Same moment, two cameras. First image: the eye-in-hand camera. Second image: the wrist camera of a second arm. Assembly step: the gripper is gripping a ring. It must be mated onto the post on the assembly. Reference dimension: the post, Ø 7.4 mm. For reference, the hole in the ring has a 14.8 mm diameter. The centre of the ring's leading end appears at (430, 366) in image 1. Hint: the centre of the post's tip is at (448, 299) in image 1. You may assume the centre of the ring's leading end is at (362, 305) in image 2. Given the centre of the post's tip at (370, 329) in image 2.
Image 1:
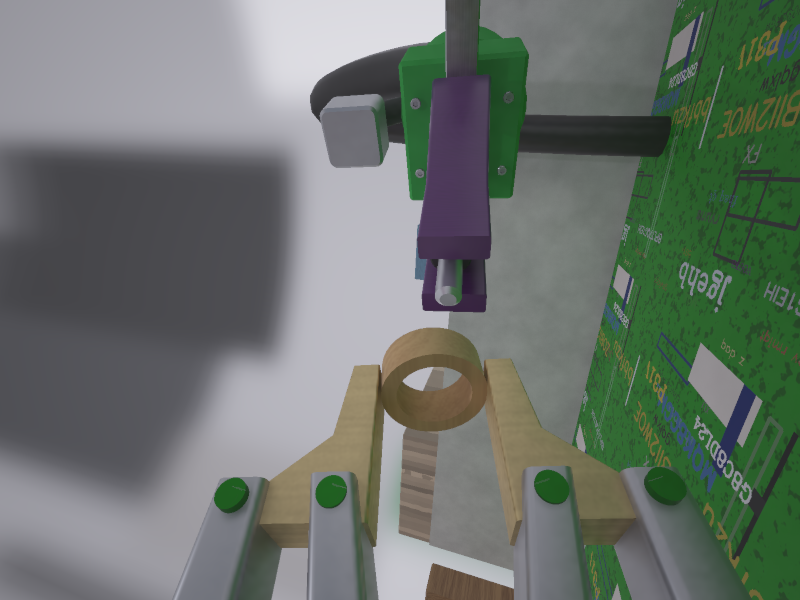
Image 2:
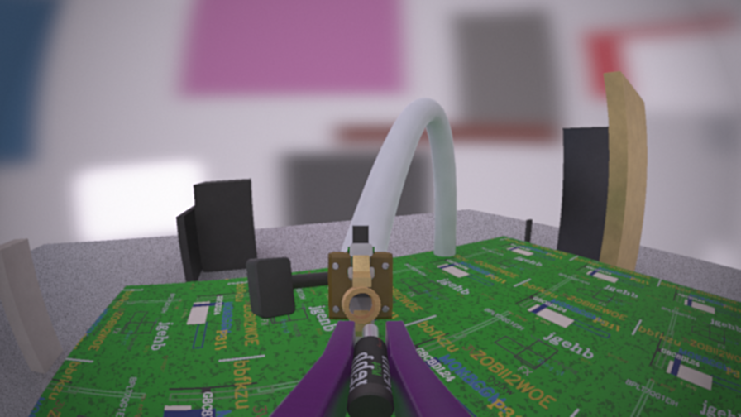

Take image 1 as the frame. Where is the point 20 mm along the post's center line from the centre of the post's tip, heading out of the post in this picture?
(444, 358)
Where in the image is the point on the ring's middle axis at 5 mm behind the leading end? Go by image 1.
(432, 382)
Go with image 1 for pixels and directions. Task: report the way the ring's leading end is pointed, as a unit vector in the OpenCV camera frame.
[-0.02, -0.53, 0.85]
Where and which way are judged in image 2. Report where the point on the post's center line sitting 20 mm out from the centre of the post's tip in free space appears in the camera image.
(370, 314)
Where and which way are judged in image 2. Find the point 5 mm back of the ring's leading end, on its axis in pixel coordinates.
(360, 304)
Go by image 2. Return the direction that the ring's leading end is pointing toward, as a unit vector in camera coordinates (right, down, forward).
[0.20, -0.17, -0.97]
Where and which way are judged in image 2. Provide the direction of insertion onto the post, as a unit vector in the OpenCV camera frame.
[0.00, 0.00, -1.00]
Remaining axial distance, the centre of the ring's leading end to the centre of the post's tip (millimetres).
25.9 mm
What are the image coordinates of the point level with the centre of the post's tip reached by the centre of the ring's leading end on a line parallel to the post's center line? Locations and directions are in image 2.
(360, 324)
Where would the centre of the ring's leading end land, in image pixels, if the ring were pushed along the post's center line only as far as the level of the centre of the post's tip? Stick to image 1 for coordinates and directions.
(438, 287)
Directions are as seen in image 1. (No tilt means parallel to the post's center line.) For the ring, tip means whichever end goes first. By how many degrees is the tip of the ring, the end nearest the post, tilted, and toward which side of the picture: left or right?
9° to the left
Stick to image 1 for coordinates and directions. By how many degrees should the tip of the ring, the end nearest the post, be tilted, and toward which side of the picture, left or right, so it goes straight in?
9° to the right
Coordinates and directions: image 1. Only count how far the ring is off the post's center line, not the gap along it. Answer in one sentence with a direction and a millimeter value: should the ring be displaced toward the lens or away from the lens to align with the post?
It should be displaced 4.3 mm away from the lens.
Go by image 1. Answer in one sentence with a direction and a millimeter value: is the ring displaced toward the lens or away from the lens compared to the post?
It is displaced 4.3 mm toward the lens.
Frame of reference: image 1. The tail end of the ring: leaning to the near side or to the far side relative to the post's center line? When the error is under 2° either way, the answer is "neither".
near side
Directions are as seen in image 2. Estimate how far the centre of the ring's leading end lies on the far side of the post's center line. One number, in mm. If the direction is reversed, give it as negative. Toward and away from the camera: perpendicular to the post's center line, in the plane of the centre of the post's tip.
-2.4
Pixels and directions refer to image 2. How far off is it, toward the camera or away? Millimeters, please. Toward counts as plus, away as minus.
+2.4 mm
